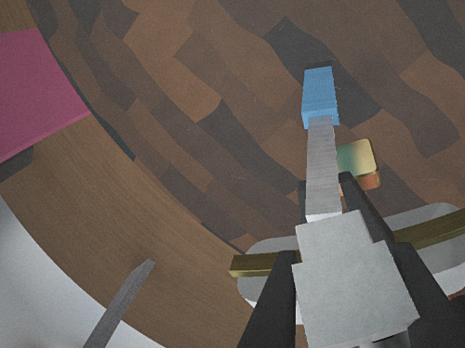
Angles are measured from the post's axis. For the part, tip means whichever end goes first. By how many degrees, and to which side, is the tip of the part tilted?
11° to the left
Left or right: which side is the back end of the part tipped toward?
Right
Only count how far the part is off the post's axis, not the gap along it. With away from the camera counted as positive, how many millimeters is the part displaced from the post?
-2 mm
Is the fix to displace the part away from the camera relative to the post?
Yes
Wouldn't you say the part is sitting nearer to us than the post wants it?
Yes
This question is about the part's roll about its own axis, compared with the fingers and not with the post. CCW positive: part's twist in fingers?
+7°
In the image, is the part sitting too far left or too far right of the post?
Right
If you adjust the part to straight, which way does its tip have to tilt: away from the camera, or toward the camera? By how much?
Away from the camera, 2 degrees
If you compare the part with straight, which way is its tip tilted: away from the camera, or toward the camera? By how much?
Toward the camera, 2 degrees
